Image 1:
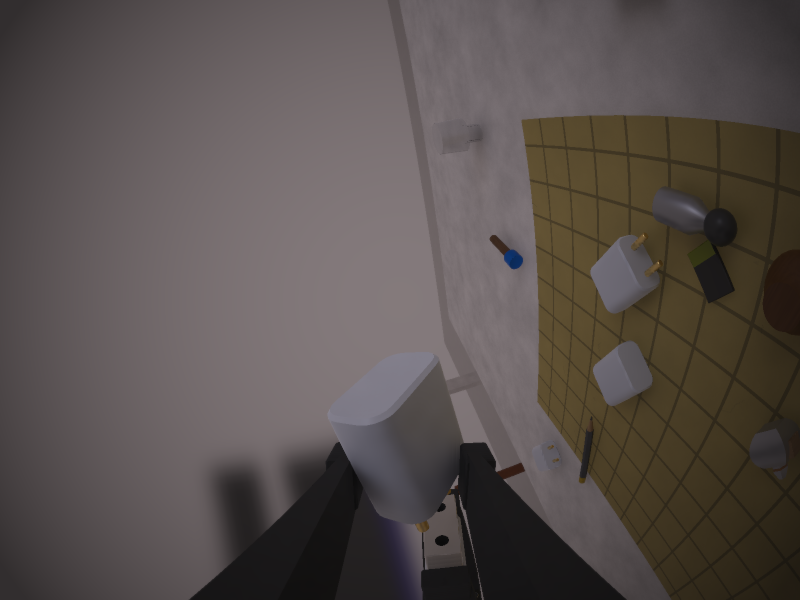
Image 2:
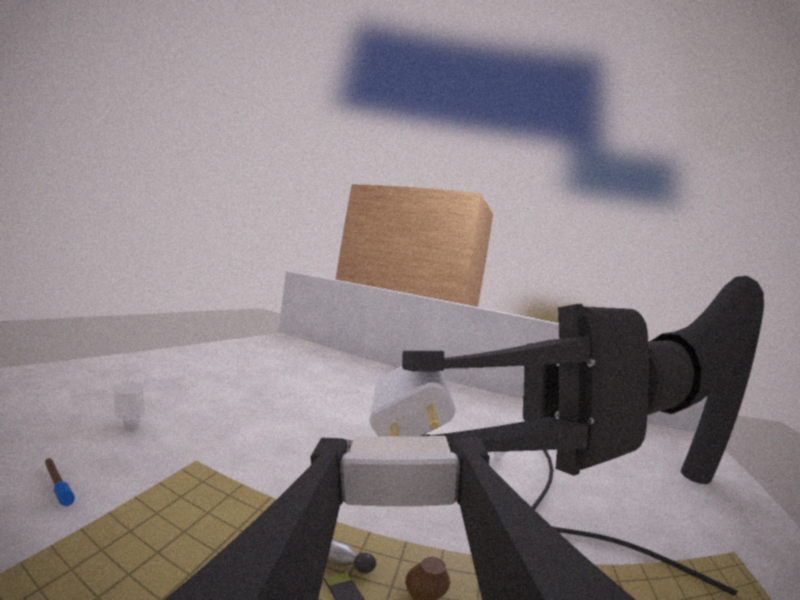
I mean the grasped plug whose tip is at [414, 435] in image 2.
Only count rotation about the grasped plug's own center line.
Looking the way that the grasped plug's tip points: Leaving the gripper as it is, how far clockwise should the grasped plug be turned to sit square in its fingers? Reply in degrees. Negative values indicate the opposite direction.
-30

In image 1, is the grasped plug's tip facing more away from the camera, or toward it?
away

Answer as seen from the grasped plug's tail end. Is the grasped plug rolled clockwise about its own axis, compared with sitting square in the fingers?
yes
